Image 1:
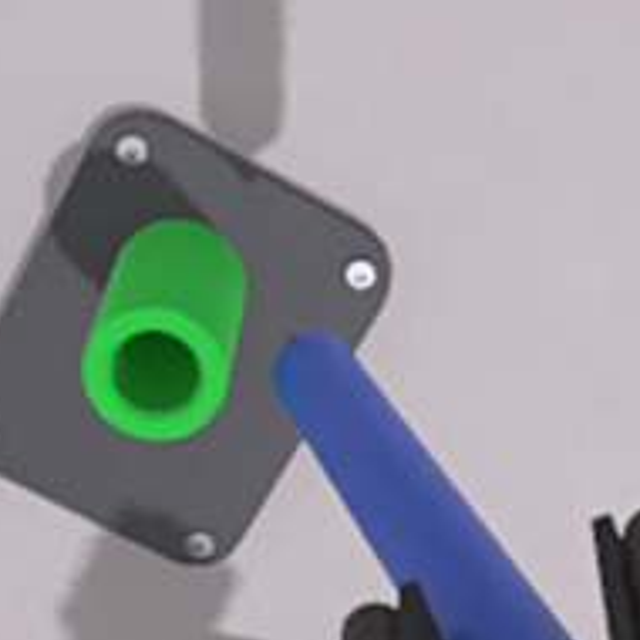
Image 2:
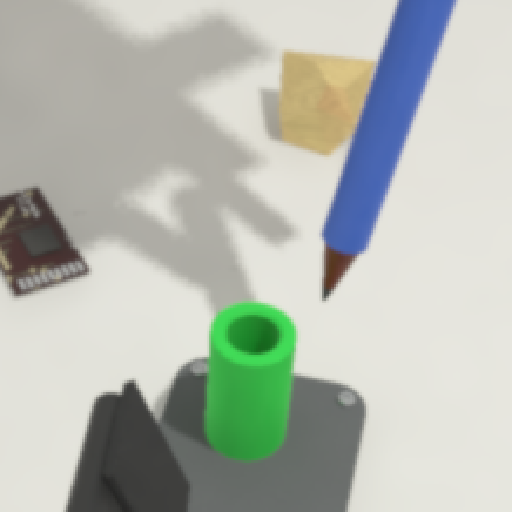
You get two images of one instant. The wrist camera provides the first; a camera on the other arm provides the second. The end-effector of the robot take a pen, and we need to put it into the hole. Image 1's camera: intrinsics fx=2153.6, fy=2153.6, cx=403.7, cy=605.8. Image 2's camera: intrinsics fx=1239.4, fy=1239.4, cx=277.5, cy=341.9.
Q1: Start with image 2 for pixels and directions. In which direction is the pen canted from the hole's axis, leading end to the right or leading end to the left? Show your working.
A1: Leading end at (323, 300)
50 mm back along its center line: (392, 101)
If it were straight, that would be at (349, 120)
The difference has a component of 42.7 px to the right
At about 5.1 px/mm, that's 42.7 / 5.1 = 8.4 mm
Its back end leans asin(8.4 / 50) = 10° that way, so its leading end points to the left
Final answer: Left
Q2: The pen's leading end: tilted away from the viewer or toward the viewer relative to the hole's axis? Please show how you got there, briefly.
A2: If it were straight, the pen would be seen about 45° from end-on
It's seen about 57° from end-on
Its back end leans 57 - 45 = 12° away from the viewer, so its leading end points toward the viewer
Final answer: Toward
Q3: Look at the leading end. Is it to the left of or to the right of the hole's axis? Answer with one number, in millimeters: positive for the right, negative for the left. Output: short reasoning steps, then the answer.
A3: Leading end at (323, 300), hole at (253, 331)
Gap along the axis ≈ 0.3 mm
Pushed straight in, it lands at (323, 300)
Its miss has a component of 66.2 px to the right
Scale that way ≈ 4.55 px/mm
Offset = 66.2 / 4.55 = 14.5 mm
Final answer: +14.5
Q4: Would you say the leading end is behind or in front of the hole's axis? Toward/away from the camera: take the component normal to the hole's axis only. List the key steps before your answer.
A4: Image 2: leading end at (323, 300), hole at (253, 331)
Image 1: leading end at (291, 339), hole at (154, 374)
Let g be the gap along the axis, d the offset away from image 2's camera, and s the offset to the right in image 2
s ≈ 14.6 mm
In image 2 it looks 8.4 mm out along the axis: 0.68 g + 0.73 d - 0.03 s = 8.4
In image 1 it looks -9.2 mm out along the axis: 0.4 g - 0.91 d + 0.09 s = -9.2
Solving: g = 0.4 mm, d = 11.7 mm
Final answer: Behind
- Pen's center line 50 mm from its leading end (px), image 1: (372, 458)
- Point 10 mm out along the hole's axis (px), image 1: (145, 405)
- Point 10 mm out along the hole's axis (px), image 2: (256, 299)
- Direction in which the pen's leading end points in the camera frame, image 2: [-0.25, 0.77, 0.58]
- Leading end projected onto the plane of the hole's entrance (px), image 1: (291, 338)
